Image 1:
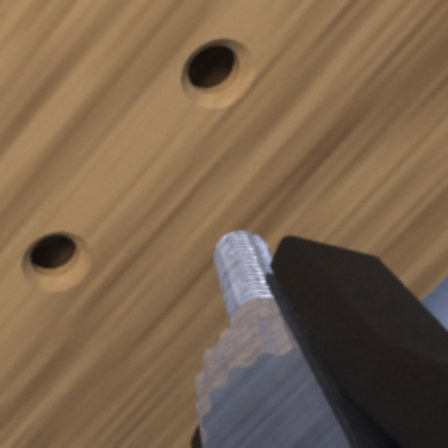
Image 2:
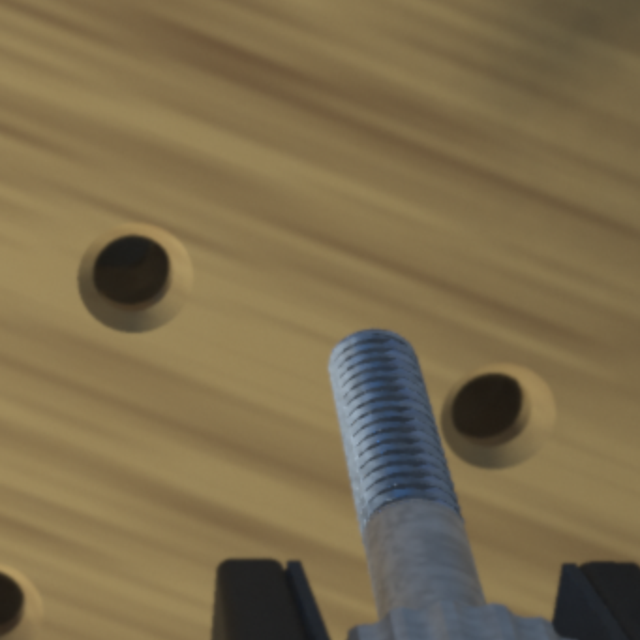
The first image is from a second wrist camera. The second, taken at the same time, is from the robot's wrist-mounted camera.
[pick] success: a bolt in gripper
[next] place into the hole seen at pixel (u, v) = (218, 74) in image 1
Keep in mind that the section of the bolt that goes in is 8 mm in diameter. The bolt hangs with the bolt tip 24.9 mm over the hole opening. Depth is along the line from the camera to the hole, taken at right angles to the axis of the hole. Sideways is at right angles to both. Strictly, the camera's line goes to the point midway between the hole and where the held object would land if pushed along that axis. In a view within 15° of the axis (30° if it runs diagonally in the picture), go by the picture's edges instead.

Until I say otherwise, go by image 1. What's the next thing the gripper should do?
Tilt the bolt's tail end 6° to the right and 19° further from the camera, pivoting on its tip. Shift the bolt 14.7 mm to the right and 11.1 mm nearer to the camera. Then guide it straight in.
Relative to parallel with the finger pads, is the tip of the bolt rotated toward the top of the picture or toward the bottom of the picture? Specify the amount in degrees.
Down, 6°
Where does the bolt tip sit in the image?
[241, 254]
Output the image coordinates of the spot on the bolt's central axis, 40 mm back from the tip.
[293, 415]
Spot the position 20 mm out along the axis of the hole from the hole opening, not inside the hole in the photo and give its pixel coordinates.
[270, 129]
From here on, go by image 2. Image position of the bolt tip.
[372, 360]
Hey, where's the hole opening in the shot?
[135, 278]
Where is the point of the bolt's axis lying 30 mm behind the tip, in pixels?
[435, 625]
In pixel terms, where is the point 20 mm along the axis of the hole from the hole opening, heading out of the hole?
[163, 343]
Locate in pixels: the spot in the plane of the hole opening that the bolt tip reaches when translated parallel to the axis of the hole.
[303, 276]
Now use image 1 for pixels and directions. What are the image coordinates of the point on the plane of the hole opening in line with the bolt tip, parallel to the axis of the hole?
[182, 169]
